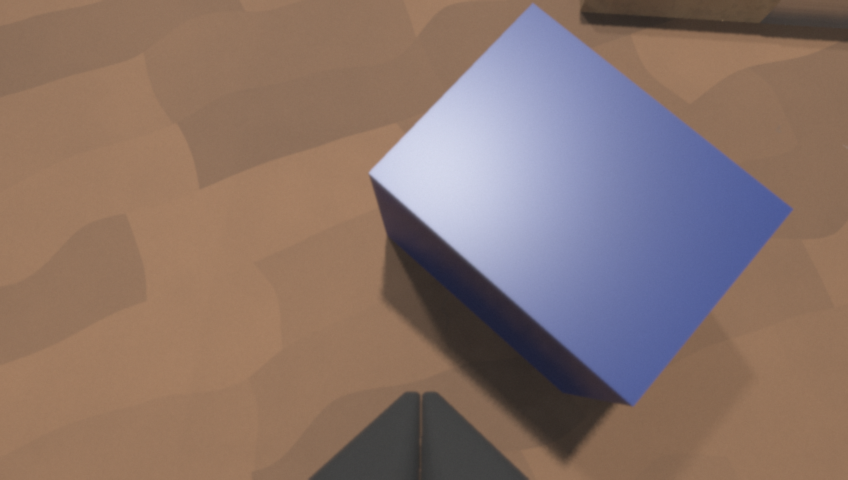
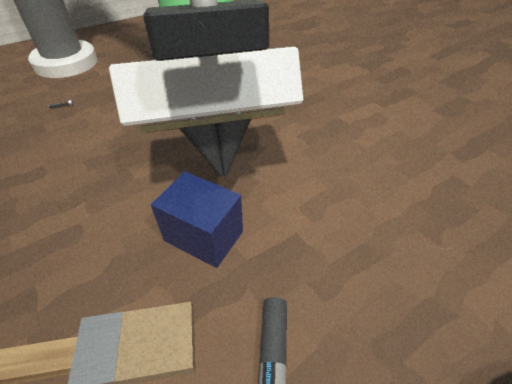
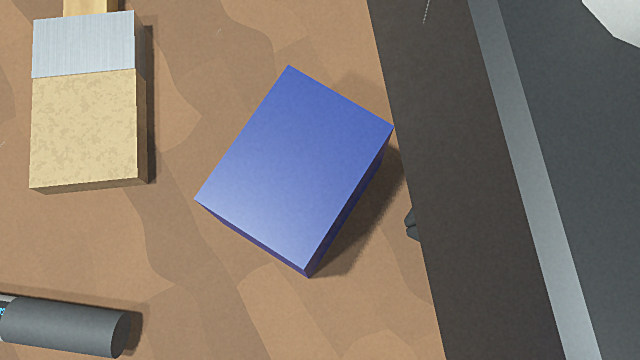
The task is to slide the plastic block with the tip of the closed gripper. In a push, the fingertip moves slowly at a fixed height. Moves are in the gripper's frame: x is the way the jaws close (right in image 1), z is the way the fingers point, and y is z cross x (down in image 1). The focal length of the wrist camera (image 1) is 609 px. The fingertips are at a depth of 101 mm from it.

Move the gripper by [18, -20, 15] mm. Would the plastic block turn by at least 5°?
No.
